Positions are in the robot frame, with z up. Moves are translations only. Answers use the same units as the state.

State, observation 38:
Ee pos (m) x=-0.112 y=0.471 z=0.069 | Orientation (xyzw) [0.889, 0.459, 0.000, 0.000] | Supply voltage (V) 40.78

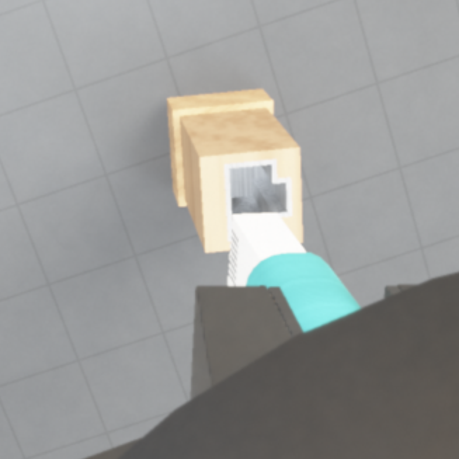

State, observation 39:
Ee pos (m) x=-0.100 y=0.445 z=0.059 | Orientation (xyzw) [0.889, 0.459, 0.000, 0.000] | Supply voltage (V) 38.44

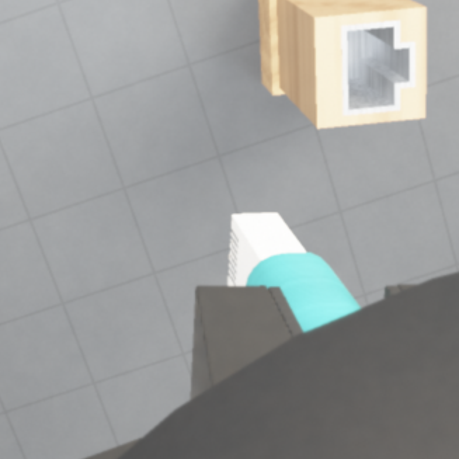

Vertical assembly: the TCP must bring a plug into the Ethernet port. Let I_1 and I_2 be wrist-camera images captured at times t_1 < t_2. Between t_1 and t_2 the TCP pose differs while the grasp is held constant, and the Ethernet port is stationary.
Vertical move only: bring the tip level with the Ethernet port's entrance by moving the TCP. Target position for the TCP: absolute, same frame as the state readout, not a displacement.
x=-0.100 y=0.445 z=0.057

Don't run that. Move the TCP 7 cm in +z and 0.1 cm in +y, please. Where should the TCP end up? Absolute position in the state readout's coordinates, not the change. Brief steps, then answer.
Now at x=-0.100 y=0.445 z=0.059
Move by x=0.000 y=0.001 z=0.070
x: -0.100 + 0.000 = -0.100
y: 0.445 + 0.001 = 0.446
z: 0.059 + 0.070 = 0.129
Final answer: x=-0.100 y=0.446 z=0.129

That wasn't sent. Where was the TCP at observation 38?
x=-0.112 y=0.471 z=0.069
